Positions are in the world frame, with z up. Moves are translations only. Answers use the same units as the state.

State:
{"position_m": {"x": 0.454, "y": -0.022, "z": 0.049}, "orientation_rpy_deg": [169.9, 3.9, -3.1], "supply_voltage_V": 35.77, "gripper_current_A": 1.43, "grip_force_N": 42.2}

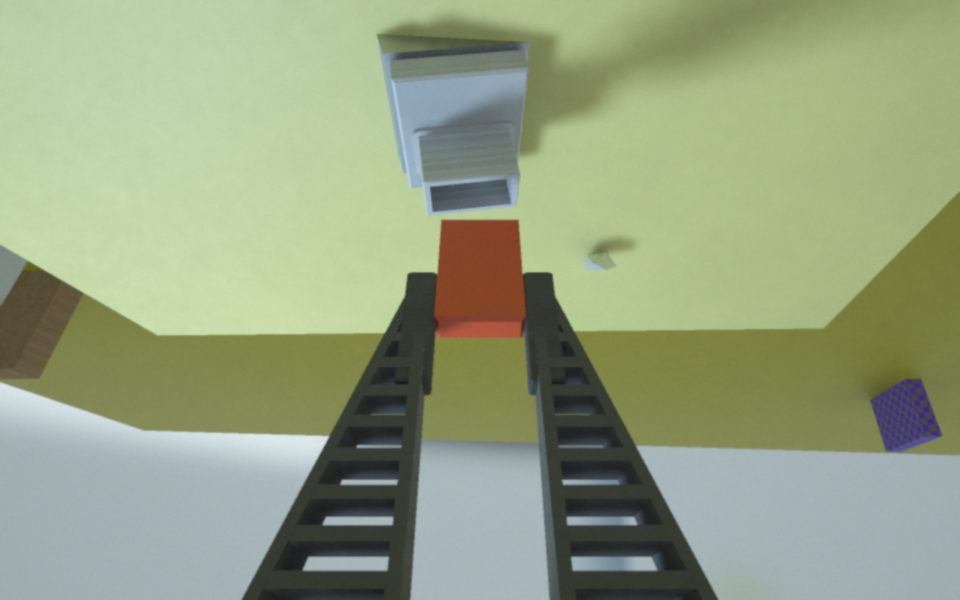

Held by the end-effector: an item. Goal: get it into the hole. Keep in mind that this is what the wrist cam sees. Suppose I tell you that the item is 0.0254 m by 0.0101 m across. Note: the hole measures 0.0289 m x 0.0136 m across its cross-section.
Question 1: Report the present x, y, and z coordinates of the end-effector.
{"x": 0.454, "y": -0.022, "z": 0.049}
